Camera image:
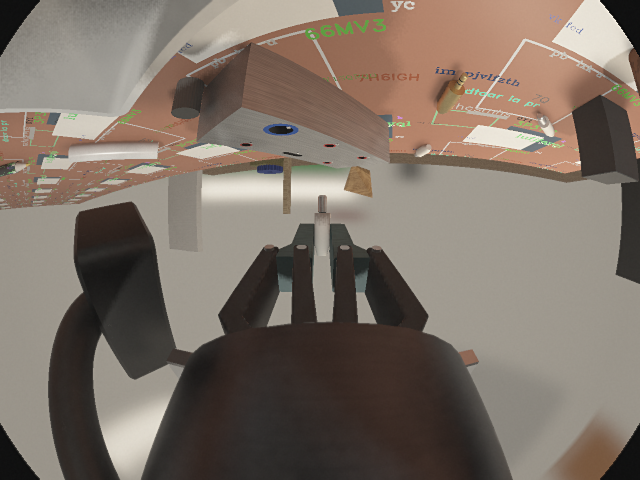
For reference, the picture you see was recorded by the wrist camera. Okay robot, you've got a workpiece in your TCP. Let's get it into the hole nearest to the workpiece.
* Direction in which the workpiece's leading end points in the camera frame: [0.01, -0.99, -0.12]
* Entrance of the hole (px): (329,145)
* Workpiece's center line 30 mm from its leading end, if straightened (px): (322,243)
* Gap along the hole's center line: 31 mm
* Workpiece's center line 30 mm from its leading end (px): (322,243)
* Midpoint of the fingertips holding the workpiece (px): (322,238)
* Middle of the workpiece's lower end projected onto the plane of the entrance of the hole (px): (323,146)

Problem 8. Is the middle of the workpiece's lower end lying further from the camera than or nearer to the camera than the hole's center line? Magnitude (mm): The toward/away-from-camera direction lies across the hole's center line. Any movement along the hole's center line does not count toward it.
Hard to tell from this view: somewhere between 4 mm nearer and 6 mm further. I'd look again from closer, or from another side.
